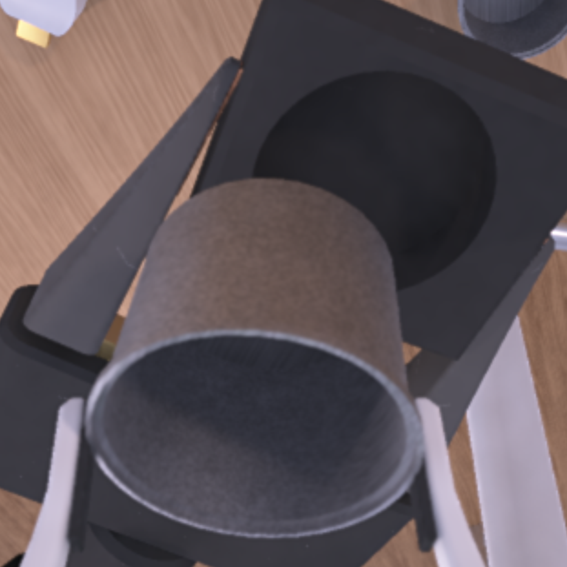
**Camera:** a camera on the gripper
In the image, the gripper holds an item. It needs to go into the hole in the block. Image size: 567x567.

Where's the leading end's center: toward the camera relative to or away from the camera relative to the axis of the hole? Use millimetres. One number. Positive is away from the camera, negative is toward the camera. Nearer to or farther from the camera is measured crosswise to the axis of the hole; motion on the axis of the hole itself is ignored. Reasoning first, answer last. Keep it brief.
Leading end at [268, 284], hole at [371, 194]
Gap along the axis ≈ 22.7 mm
Pushed straight in, it lands at [270, 228]
Its miss has a component of 25.9 px away from the camera
Scale that way ≈ 4.2 px/mm
Offset = 25.9 / 4.2 = 6.2 mm
Final answer: 6.2
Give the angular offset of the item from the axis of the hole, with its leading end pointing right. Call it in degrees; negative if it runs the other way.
3
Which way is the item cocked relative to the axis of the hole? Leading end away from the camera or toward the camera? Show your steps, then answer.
Leading end at [268, 284]
30 mm back along its center line: [256, 399]
If it were straight, that would be at [263, 381]
The difference has a component of 18.8 px away from the camera
At about 4.49 px/mm, that's 18.8 / 4.49 = 4.2 mm
Its tail end leans asin(4.2 / 30) = 8° that way, so its leading end points toward the camera
Final answer: toward
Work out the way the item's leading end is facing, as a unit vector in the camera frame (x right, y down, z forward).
[0.10, -0.74, 0.66]
